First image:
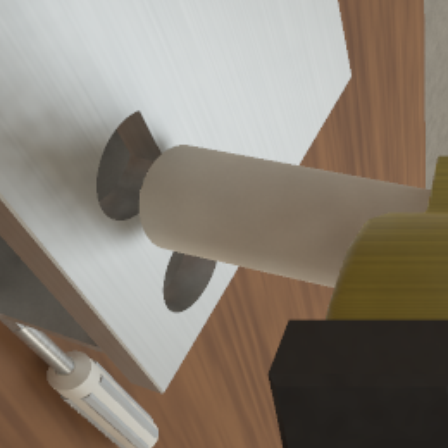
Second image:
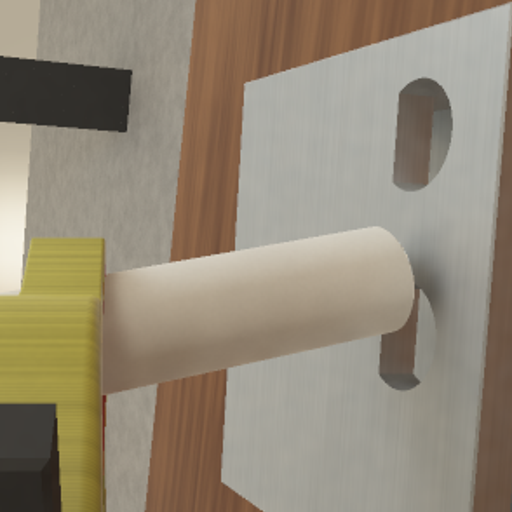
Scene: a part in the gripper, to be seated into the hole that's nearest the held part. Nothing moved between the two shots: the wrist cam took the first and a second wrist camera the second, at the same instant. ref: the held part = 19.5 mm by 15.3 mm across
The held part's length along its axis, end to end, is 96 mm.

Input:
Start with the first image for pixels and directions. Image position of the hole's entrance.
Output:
[135, 165]

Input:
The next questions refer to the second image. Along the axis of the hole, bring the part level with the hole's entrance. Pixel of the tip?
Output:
[399, 279]

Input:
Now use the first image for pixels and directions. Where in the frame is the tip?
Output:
[174, 196]

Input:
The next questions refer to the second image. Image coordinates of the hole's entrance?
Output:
[400, 335]

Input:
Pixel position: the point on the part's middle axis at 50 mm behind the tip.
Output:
[125, 330]

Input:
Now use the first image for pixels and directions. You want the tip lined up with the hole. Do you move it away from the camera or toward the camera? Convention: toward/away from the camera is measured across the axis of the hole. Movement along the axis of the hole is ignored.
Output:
toward

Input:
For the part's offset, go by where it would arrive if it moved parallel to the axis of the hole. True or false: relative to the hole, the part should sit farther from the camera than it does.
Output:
False

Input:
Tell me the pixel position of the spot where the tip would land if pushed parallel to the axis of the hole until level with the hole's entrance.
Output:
[158, 191]

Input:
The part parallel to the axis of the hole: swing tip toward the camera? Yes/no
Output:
yes

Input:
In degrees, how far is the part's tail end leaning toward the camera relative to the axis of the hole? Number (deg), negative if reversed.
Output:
10

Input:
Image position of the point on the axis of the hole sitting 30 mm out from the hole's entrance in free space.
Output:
[293, 215]

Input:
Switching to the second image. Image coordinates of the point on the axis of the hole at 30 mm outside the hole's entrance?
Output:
[251, 333]

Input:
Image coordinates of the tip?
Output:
[384, 278]

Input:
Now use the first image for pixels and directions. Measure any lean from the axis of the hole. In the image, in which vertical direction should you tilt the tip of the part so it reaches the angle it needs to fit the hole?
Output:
Up

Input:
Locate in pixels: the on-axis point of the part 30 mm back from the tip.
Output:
[316, 225]

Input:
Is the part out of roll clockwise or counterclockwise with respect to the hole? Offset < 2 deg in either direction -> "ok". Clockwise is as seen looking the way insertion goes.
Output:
clockwise

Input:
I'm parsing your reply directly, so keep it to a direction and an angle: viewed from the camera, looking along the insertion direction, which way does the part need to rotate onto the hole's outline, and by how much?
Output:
counterclockwise 35°
